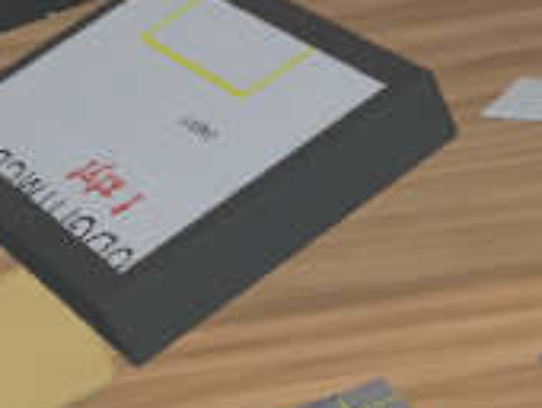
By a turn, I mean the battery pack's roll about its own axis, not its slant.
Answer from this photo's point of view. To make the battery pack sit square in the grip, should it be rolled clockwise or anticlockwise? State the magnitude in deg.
Clockwise, 13 deg
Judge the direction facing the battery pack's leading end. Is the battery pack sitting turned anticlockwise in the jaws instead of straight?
Yes
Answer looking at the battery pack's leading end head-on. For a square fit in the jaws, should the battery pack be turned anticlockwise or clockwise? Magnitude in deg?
Clockwise, 13 deg
